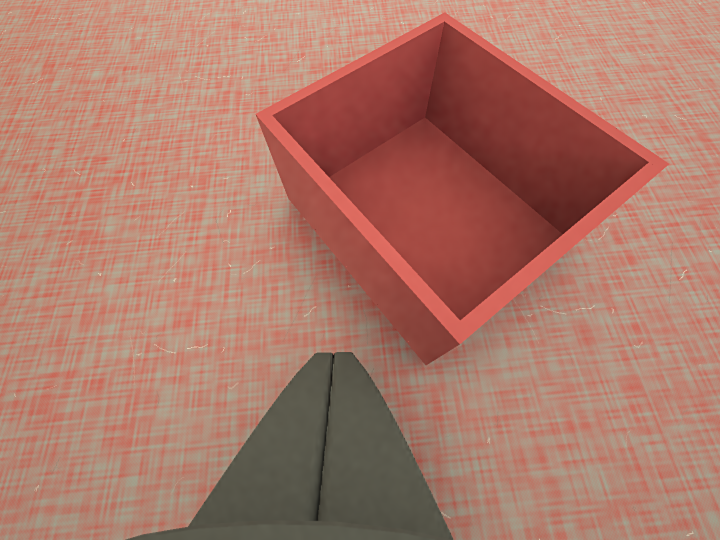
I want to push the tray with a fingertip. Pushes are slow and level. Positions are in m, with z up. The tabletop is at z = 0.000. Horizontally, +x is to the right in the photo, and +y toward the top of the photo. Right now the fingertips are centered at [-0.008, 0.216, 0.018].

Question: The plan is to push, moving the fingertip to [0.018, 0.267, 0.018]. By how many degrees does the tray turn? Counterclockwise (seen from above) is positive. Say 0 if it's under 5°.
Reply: 0

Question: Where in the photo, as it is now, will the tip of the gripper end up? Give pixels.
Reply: [409, 222]

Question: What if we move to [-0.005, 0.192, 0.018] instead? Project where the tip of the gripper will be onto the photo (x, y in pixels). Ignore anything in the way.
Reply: [342, 447]

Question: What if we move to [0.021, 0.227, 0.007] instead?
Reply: [420, 334]

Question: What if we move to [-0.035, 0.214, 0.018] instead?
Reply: [249, 367]
